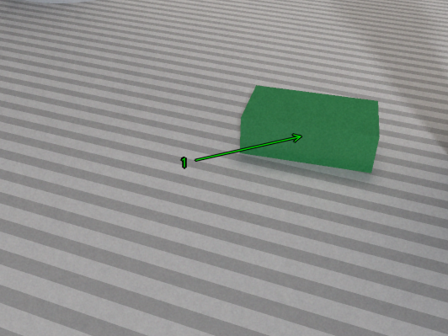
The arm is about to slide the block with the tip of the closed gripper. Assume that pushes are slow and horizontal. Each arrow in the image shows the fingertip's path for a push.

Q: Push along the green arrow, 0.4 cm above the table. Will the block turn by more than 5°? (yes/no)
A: yes
